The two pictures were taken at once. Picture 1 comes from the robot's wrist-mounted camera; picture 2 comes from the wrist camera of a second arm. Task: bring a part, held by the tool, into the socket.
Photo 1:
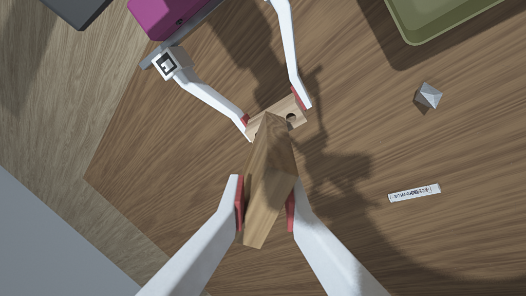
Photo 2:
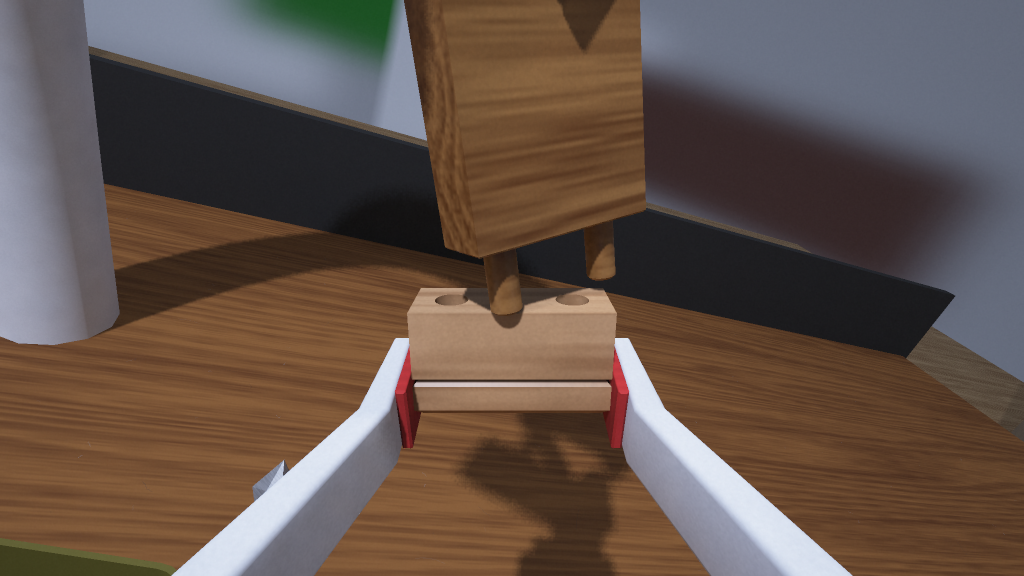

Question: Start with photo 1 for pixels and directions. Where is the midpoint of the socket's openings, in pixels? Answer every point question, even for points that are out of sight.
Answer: (274, 127)
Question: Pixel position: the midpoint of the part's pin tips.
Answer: (263, 134)
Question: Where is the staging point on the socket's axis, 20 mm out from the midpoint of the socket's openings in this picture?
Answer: (273, 141)
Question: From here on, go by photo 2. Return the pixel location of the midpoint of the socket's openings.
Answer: (511, 299)
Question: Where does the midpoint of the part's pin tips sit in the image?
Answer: (557, 292)
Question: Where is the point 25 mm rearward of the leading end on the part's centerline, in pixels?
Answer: (545, 173)
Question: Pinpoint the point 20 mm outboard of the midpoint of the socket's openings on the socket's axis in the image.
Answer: (511, 206)
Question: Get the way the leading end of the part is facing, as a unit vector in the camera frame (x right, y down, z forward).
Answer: [0.12, 0.94, 0.32]
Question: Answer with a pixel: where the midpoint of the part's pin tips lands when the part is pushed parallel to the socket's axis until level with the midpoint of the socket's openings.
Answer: (556, 300)
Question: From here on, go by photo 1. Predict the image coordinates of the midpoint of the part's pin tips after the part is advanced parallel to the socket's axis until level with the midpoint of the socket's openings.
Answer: (263, 133)
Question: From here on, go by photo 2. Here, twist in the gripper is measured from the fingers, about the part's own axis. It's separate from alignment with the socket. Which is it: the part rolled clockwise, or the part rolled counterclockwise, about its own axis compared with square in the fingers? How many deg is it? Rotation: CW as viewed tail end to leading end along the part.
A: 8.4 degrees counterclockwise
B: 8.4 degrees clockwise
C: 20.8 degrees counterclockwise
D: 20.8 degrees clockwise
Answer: D
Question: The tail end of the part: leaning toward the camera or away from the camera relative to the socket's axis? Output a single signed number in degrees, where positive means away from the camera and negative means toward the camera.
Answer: -0.9
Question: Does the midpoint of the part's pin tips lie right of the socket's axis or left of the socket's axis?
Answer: right
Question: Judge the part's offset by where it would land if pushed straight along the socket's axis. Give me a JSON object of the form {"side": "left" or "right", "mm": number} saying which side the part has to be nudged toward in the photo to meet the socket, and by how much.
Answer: {"side": "left", "mm": 9.6}
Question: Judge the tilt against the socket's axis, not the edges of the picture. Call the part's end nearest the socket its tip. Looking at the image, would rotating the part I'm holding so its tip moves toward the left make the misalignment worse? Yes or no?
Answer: No
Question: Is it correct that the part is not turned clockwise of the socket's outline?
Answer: Yes
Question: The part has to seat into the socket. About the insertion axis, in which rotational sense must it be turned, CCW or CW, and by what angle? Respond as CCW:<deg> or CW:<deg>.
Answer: CW:34.4
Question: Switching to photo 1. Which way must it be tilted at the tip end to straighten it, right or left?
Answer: right
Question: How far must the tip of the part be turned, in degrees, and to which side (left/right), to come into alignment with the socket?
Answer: 4.6 degrees, right
